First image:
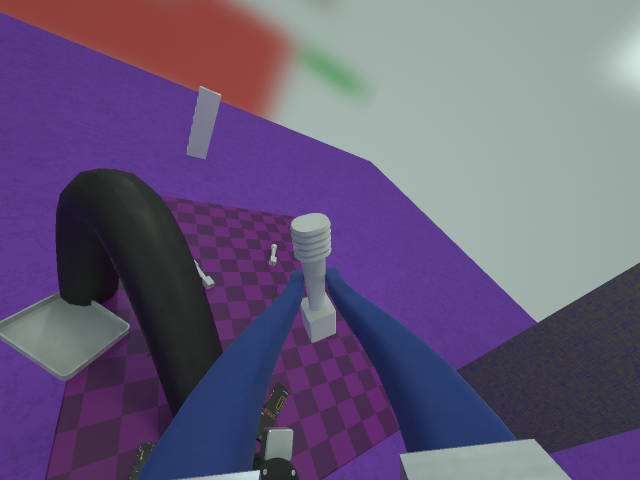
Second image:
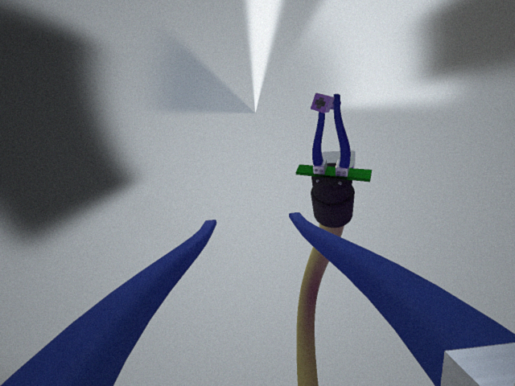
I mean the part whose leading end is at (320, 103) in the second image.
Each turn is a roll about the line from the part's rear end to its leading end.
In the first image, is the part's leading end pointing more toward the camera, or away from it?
Away
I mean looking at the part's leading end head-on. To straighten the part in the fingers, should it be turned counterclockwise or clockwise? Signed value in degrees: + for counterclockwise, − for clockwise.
+18
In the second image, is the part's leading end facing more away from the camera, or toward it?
Toward
